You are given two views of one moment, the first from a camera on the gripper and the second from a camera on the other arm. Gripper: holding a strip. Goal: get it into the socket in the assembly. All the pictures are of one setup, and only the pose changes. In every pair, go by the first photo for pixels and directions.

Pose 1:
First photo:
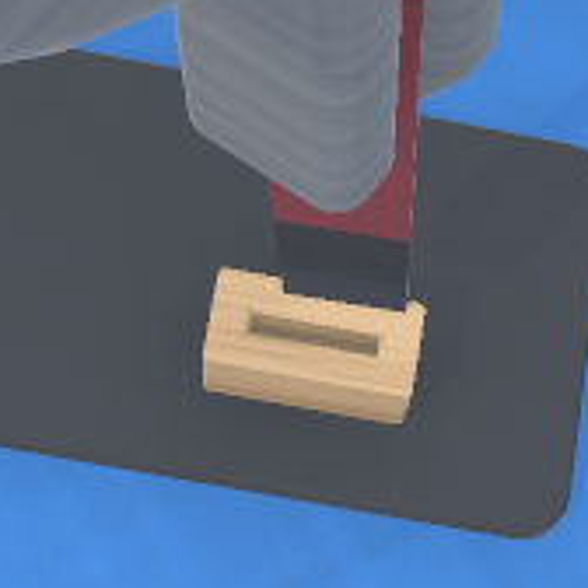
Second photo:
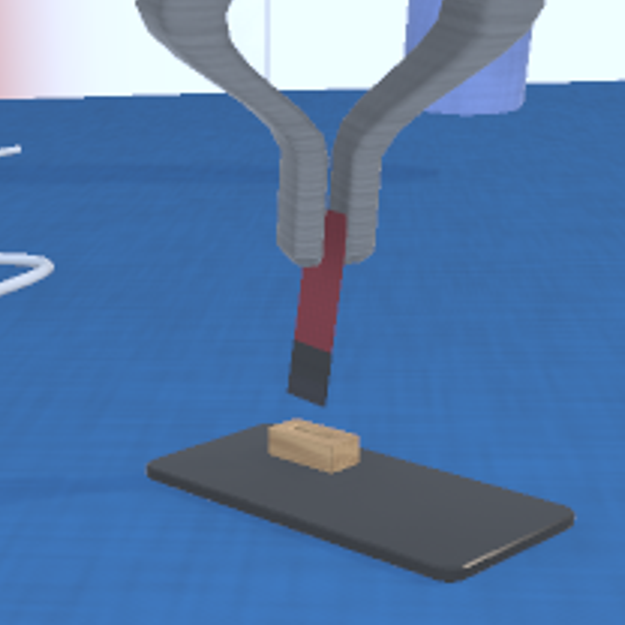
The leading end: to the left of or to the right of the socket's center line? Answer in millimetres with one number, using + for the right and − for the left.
2
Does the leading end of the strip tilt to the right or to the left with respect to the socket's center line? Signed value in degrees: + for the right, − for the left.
6
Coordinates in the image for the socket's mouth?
(315, 332)
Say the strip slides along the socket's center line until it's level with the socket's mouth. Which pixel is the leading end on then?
(338, 335)

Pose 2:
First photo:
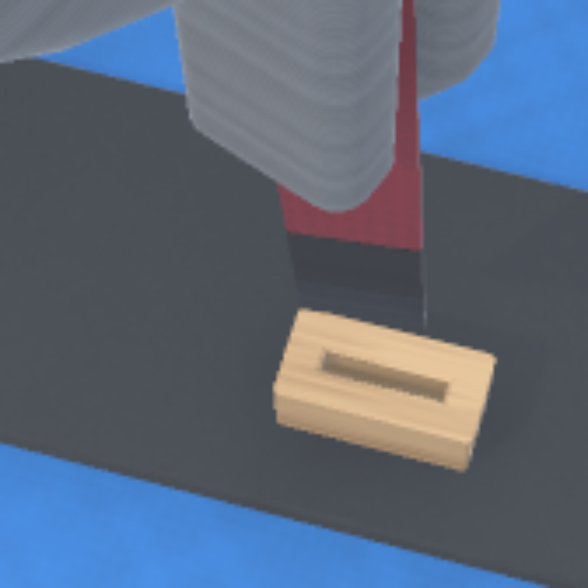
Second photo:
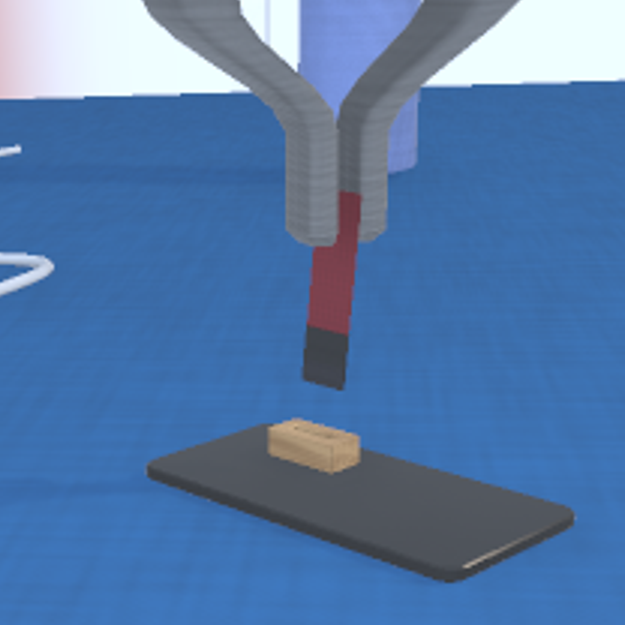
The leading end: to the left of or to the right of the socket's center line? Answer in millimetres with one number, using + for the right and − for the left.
-2
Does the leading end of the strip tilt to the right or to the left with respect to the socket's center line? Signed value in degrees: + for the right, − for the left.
4
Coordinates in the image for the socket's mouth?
(384, 374)
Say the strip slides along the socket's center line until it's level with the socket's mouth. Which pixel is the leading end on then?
(361, 374)

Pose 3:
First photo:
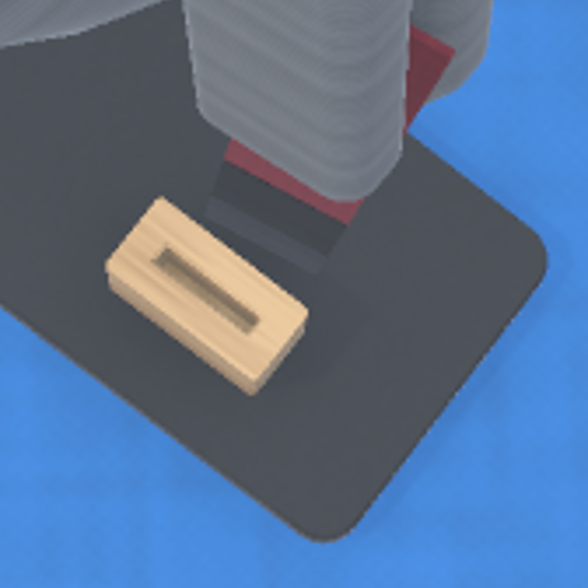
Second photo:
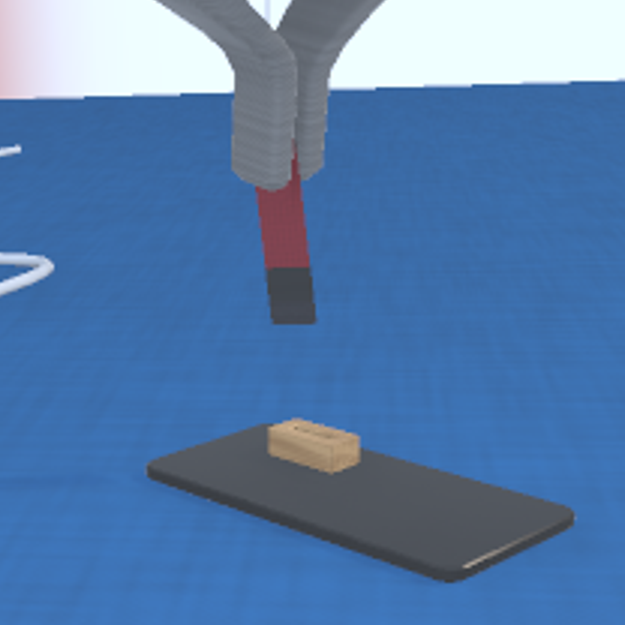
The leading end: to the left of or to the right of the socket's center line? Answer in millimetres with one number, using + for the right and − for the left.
4
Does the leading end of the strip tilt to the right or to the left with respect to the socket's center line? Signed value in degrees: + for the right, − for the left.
-7
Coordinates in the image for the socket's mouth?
(207, 288)
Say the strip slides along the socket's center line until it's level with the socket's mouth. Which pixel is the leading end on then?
(253, 323)

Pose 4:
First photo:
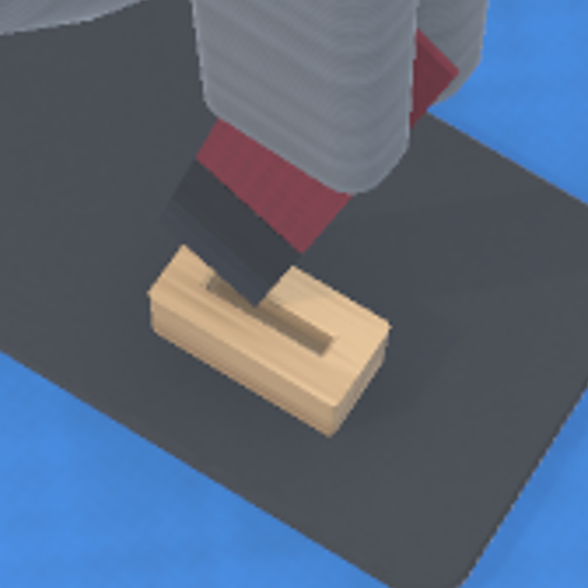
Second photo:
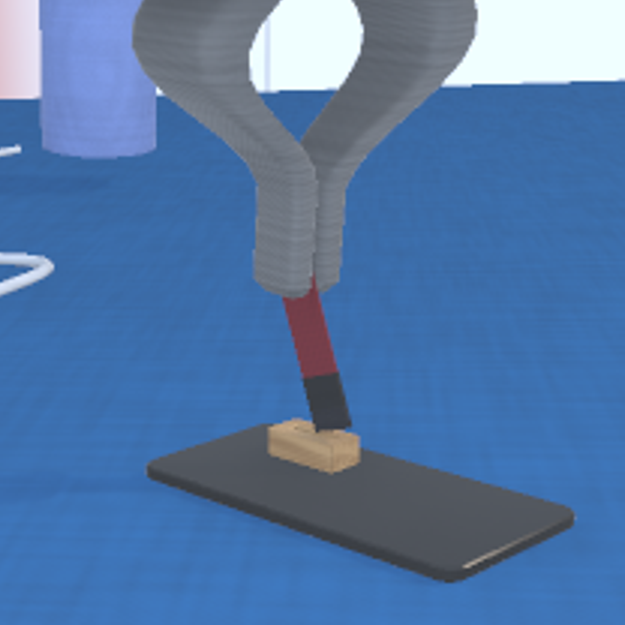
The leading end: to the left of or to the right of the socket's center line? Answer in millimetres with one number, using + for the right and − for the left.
-4
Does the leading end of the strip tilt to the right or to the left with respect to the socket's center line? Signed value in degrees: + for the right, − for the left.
-16
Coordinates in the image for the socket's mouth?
(269, 310)
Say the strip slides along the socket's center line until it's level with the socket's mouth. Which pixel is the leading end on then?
(210, 272)
